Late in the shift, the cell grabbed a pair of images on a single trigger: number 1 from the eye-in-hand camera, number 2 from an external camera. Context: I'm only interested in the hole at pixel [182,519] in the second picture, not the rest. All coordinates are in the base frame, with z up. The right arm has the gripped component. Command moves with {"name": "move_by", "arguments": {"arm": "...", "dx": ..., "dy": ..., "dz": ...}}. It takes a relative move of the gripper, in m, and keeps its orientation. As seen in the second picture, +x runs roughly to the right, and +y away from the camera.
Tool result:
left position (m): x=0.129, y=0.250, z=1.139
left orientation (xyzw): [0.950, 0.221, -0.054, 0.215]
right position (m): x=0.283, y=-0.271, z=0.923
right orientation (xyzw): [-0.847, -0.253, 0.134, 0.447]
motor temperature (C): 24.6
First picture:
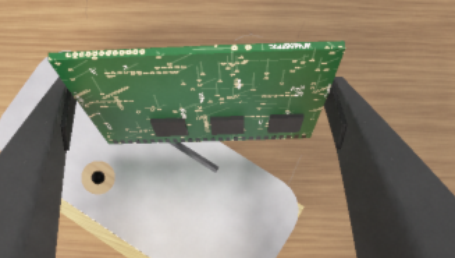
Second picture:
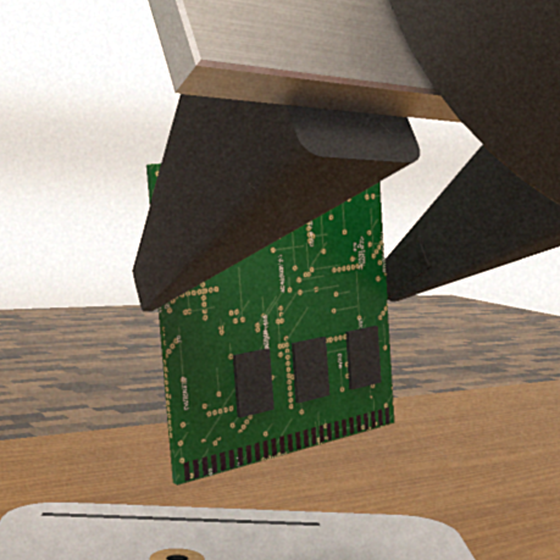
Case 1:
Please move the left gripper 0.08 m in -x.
{"name": "move_by", "arguments": {"arm": "left", "dx": -0.080, "dy": 0.000, "dz": 0.000}}
